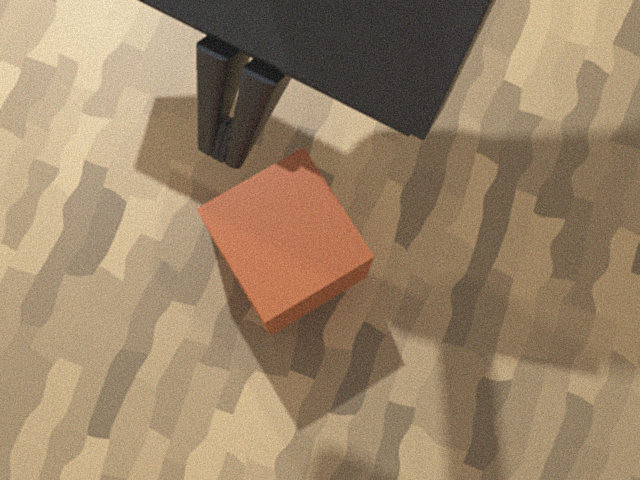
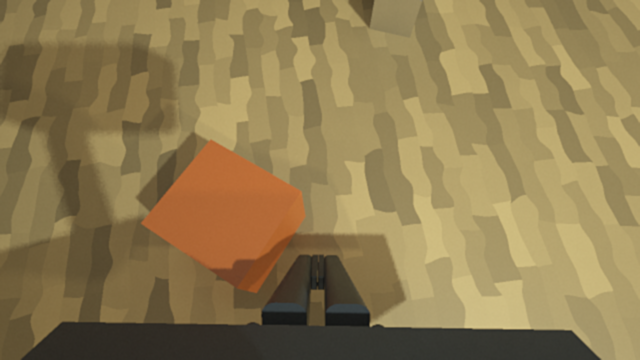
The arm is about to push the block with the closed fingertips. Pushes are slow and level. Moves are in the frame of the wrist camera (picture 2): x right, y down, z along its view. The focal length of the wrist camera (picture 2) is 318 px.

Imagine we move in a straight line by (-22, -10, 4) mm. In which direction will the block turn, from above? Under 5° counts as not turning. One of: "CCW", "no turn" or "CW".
no turn
